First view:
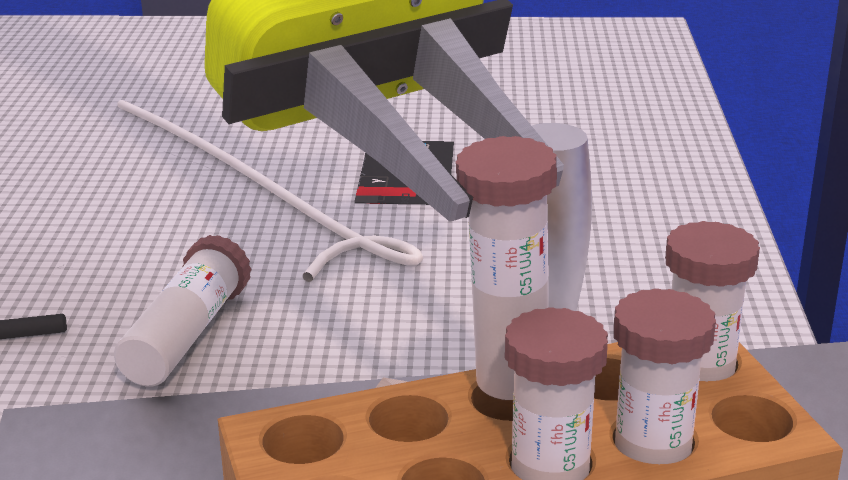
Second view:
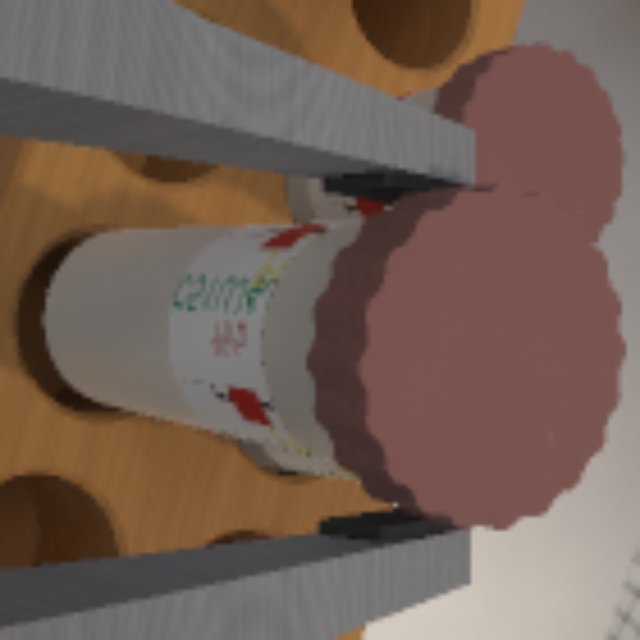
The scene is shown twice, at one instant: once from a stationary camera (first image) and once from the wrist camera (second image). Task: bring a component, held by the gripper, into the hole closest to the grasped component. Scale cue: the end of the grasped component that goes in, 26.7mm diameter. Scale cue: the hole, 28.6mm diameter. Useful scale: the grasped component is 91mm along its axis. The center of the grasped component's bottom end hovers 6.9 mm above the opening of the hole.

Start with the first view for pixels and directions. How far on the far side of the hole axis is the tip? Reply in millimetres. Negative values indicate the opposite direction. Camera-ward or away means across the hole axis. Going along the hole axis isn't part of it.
0
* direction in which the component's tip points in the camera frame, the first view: [0.06, 0.86, 0.51]
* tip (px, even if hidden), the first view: [513, 379]
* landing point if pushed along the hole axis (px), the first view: [512, 395]

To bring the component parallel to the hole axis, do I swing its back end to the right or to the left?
right

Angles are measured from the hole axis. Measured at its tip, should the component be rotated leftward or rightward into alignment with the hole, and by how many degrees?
Leftward, 3°

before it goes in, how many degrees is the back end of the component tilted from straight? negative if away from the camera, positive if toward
+2°

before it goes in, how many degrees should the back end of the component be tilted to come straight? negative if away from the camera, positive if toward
-2°
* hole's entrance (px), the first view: [510, 395]
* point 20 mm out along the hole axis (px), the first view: [511, 349]
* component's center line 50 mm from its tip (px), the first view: [509, 263]
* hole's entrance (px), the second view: [102, 323]
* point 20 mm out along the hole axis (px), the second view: [154, 321]
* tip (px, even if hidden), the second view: [122, 317]
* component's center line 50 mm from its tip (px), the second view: [285, 335]
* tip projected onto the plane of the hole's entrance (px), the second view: [105, 318]
